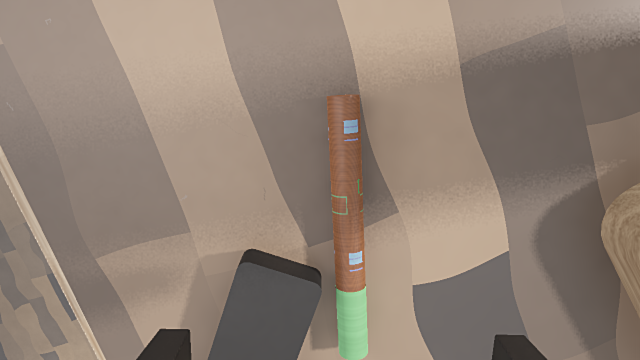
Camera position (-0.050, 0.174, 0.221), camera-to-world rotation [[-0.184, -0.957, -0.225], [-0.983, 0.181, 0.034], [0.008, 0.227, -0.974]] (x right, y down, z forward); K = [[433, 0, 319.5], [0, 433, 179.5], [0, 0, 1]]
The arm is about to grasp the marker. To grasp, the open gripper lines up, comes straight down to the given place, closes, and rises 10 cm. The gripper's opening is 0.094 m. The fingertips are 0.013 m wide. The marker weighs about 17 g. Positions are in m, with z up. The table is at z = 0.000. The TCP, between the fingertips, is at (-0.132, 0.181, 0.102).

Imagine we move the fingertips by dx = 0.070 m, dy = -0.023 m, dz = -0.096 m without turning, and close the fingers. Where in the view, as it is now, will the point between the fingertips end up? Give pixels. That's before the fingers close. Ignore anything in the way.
(352, 98)

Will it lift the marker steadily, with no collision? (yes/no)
yes

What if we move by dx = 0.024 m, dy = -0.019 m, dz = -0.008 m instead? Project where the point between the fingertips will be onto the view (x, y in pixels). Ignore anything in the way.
(387, 258)
